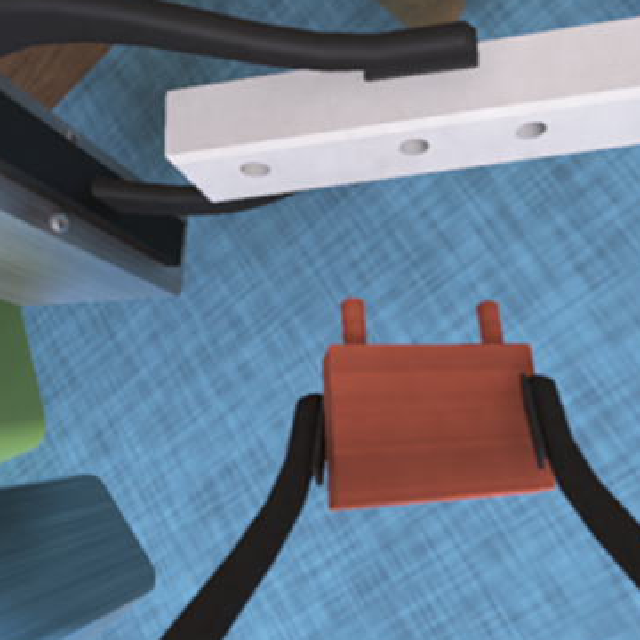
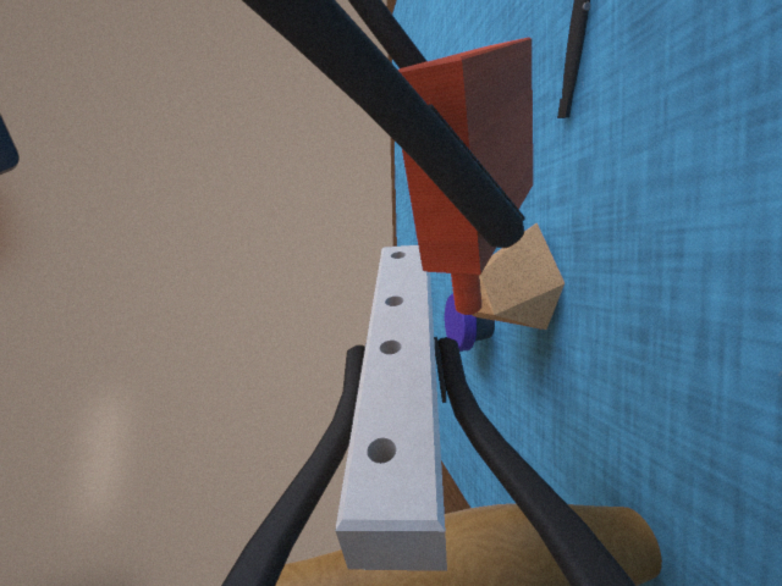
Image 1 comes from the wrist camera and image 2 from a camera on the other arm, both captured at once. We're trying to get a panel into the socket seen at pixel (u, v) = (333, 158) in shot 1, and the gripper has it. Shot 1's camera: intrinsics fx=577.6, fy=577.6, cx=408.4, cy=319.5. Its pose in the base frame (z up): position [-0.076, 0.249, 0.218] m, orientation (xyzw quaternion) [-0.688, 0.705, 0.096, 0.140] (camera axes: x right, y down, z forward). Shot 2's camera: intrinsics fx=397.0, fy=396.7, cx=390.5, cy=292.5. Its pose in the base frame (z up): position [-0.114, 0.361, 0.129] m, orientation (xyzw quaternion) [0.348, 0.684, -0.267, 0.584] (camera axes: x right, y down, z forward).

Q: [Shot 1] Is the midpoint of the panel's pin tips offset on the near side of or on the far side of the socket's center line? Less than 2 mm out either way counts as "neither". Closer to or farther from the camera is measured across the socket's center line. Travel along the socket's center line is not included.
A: far side
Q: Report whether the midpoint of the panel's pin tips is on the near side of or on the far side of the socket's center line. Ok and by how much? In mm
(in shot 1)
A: far side, 24 mm
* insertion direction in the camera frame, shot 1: [-0.08, -0.96, 0.25]
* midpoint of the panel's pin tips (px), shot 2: (490, 270)
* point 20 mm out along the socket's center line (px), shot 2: (376, 325)
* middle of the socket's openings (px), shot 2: (386, 391)
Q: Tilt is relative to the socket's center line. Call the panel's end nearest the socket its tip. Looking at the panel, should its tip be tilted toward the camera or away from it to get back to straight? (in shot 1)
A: toward
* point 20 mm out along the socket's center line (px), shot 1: (338, 250)
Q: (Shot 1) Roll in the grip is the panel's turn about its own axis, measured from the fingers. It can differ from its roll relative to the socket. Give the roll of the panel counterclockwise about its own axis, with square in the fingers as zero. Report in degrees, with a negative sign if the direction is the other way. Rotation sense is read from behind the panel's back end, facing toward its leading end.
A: -21
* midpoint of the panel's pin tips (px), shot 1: (421, 302)
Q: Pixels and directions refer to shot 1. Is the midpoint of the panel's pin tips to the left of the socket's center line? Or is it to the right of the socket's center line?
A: right
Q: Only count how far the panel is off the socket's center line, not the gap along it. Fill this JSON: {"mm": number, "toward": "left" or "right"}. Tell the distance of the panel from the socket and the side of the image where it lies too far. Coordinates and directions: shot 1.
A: {"mm": 17, "toward": "right"}
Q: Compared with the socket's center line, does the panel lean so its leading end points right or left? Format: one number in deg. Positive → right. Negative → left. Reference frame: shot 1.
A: -1
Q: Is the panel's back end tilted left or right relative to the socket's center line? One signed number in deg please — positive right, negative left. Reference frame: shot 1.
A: 1
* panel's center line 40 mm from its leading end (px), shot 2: (476, 78)
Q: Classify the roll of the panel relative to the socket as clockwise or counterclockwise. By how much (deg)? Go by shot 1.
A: clockwise, 24°
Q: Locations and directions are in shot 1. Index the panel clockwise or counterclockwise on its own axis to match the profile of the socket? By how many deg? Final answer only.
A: counterclockwise, 24°
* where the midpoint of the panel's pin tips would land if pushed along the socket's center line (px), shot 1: (413, 205)
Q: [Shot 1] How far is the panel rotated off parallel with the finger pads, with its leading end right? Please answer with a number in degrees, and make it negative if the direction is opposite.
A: -2
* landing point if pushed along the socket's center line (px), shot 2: (487, 351)
